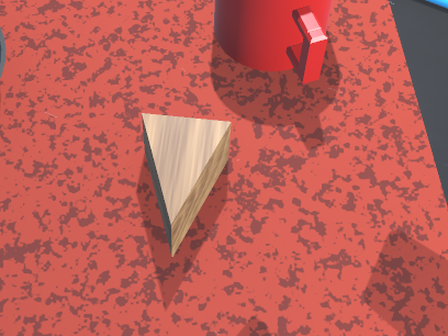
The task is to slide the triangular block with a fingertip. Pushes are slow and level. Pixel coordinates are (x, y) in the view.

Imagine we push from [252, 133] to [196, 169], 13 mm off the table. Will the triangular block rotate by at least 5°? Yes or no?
No

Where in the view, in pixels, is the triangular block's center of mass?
[181, 170]
